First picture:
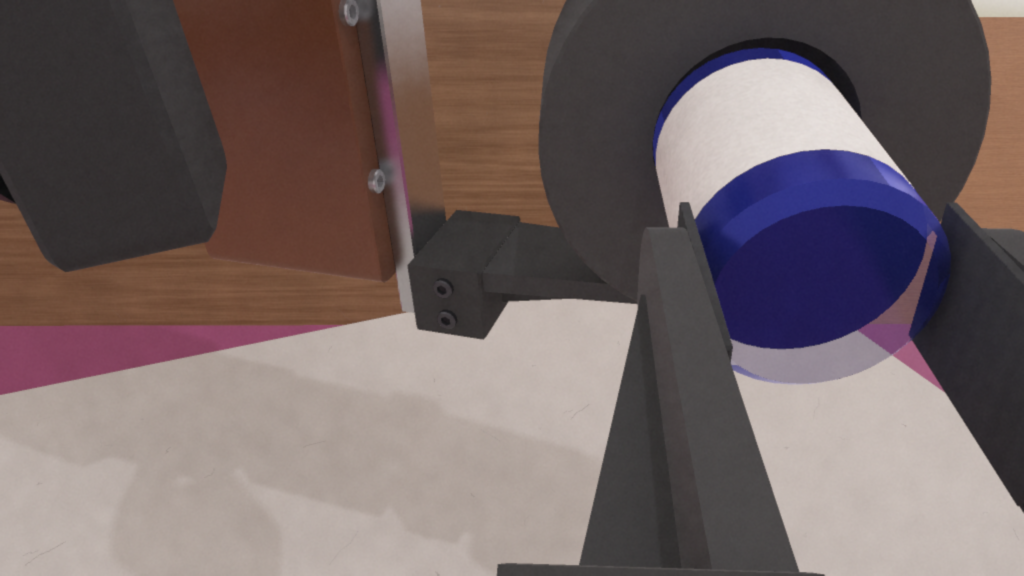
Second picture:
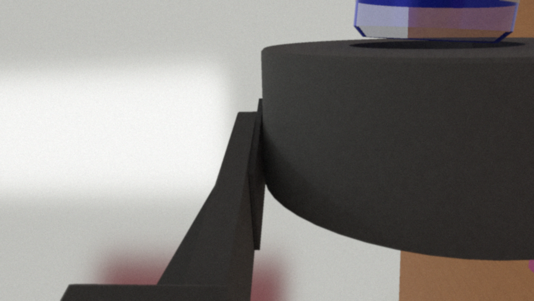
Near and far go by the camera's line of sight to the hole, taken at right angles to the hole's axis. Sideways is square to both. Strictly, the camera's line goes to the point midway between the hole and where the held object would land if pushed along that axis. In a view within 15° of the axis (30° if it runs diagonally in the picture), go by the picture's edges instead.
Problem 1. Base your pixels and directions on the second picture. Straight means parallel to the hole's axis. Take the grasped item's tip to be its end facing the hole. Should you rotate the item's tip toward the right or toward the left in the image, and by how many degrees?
Toward the right, 3°
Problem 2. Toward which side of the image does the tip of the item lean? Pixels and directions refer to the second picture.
Left
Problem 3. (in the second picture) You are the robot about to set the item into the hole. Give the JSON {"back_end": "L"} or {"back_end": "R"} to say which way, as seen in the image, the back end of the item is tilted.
{"back_end": "R"}
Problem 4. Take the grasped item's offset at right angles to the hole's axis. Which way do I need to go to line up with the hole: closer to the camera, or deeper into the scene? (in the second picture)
Deeper into the scene.
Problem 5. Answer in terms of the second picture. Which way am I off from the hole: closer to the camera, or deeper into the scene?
Closer to the camera.
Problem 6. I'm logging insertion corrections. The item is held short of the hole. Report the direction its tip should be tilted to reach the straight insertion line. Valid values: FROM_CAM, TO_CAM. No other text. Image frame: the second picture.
FROM_CAM
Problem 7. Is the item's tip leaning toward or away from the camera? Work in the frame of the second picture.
It's leaning toward the camera.
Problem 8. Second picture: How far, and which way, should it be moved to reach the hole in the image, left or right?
0.9 mm right
